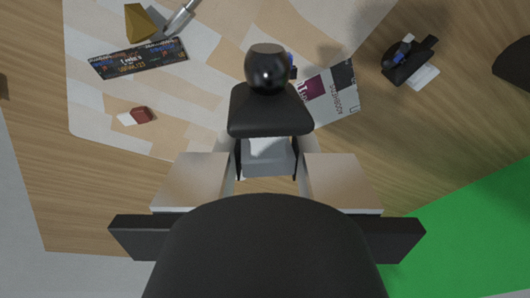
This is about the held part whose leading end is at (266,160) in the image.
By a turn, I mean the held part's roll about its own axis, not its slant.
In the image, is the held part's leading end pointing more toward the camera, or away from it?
Away
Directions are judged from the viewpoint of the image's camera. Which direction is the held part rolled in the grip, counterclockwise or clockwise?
Counterclockwise
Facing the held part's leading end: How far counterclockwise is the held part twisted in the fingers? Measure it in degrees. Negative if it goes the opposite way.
-6
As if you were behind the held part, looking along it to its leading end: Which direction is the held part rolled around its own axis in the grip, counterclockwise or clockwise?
Counterclockwise
